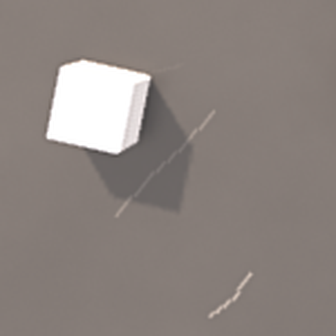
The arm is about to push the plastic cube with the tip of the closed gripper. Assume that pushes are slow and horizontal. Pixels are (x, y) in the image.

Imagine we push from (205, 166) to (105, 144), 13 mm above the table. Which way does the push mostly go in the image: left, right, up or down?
left

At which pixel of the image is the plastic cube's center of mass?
(100, 105)

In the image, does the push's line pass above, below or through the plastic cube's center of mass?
Below it

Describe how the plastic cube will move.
It slides, and turns clockwise by about 60° (seen from above).
